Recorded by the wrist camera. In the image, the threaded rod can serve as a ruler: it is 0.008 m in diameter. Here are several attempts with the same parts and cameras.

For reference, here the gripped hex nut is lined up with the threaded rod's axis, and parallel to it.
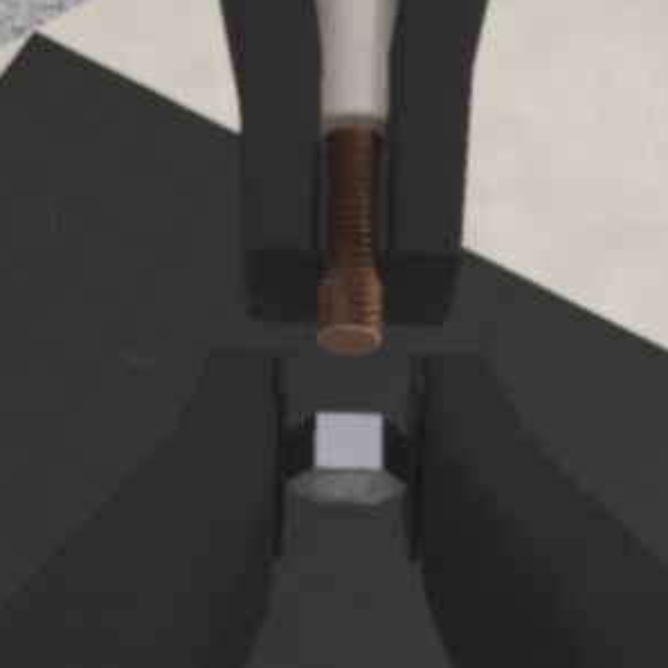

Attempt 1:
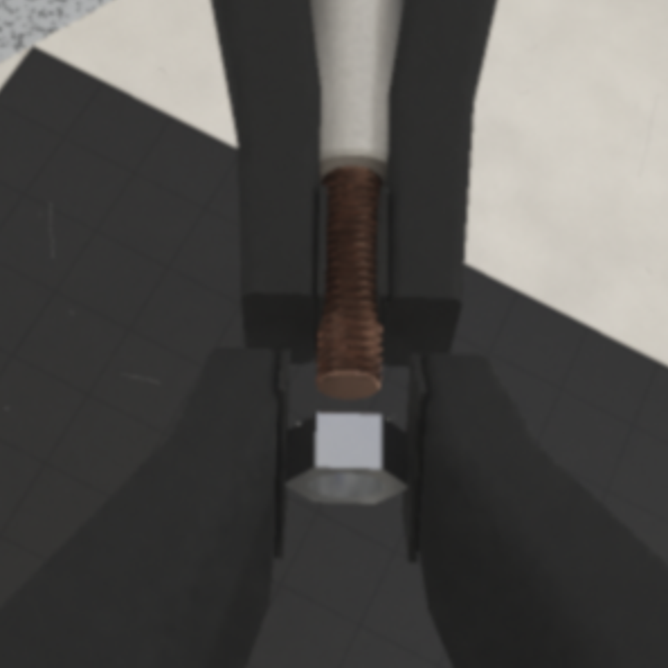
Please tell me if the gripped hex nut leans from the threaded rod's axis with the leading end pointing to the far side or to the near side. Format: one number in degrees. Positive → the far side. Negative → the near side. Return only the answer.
0

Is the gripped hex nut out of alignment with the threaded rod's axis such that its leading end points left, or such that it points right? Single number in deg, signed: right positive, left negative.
0

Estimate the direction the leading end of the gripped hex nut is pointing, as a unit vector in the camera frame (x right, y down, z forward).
[0.03, -0.94, 0.34]

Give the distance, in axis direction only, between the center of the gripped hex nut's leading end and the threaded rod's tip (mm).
5.6 mm

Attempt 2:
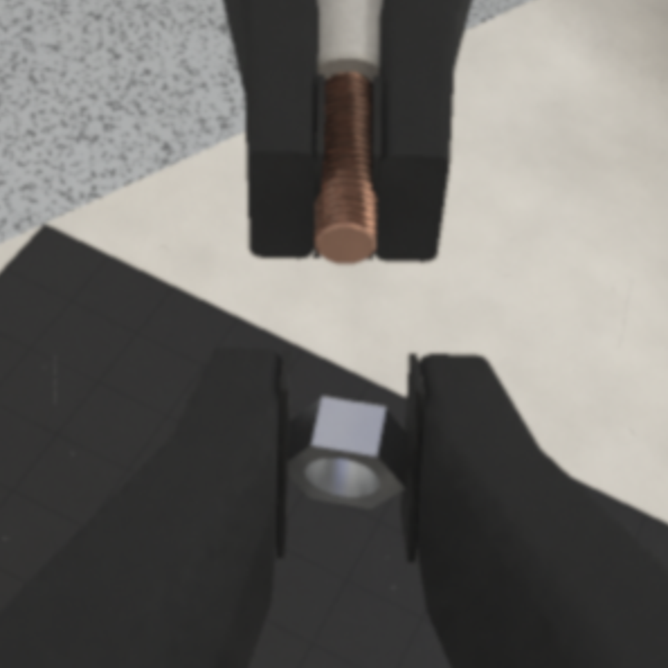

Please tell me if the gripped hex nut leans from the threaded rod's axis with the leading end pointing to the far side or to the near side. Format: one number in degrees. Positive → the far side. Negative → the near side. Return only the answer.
-3

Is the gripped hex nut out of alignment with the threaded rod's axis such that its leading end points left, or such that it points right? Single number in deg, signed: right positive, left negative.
9

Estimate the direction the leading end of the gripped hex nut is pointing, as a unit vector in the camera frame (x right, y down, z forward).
[0.19, -0.85, 0.49]

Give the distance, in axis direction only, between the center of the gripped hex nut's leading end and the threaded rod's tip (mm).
27.1 mm

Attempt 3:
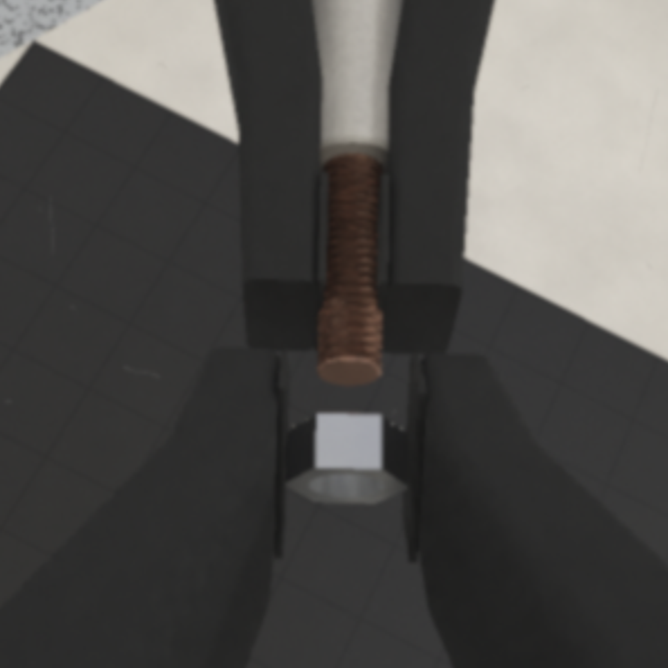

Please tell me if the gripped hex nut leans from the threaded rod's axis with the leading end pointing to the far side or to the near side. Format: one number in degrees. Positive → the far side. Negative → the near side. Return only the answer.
0

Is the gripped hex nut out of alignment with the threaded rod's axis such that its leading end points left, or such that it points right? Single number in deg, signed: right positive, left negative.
0

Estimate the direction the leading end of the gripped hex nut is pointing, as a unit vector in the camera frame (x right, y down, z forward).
[0.03, -0.94, 0.34]

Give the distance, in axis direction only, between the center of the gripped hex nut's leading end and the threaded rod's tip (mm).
7.5 mm

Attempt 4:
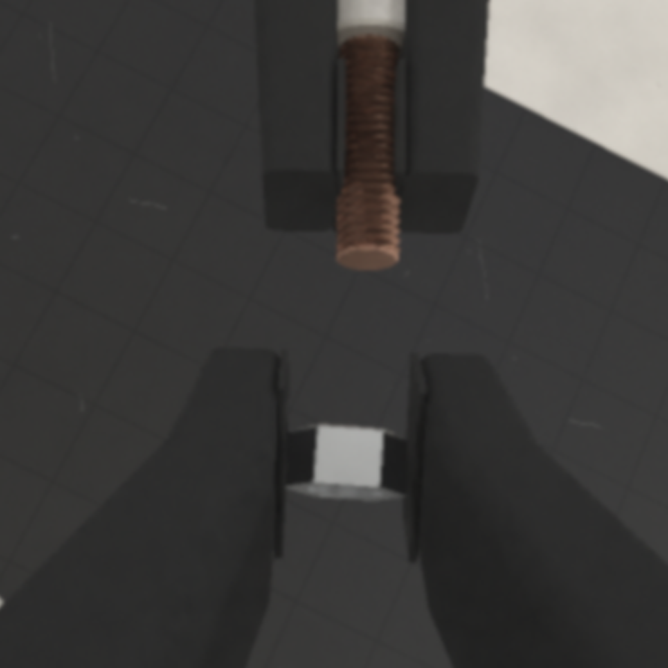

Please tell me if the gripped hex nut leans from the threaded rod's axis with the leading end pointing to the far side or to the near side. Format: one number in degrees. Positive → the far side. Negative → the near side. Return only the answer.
-3

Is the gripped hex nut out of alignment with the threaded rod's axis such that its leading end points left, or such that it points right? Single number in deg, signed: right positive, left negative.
4

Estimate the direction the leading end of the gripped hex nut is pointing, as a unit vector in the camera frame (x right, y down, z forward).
[0.08, -0.98, 0.16]

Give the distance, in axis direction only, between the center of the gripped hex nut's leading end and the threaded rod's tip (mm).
22.6 mm
